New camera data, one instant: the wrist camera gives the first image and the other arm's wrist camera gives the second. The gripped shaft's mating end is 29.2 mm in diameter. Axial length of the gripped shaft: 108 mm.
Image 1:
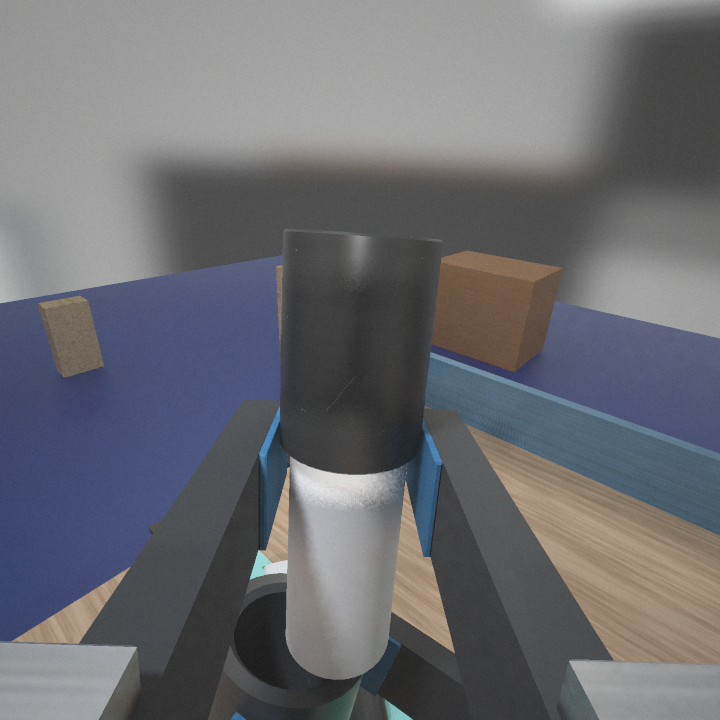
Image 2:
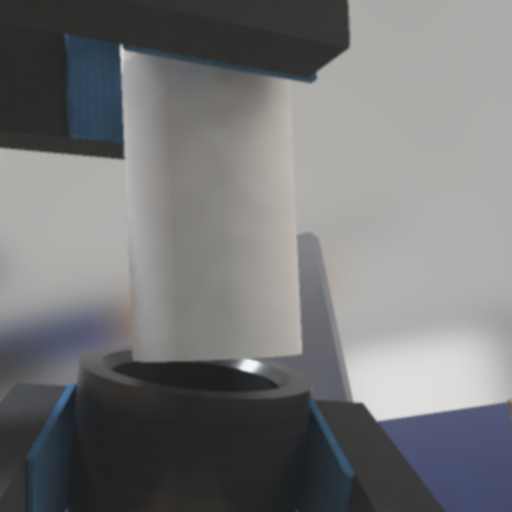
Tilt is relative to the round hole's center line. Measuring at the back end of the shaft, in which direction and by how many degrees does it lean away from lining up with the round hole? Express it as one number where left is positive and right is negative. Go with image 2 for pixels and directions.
+9°

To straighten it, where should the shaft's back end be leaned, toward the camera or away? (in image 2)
It should be leaned toward the camera.

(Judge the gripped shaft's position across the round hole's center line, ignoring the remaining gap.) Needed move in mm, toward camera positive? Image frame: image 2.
-12 mm

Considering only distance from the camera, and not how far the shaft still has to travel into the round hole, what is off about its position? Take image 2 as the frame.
It is too close to the camera

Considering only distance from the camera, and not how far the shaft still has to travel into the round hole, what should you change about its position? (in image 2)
Move it farther from the camera

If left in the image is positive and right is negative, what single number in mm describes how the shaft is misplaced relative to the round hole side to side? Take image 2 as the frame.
-4 mm
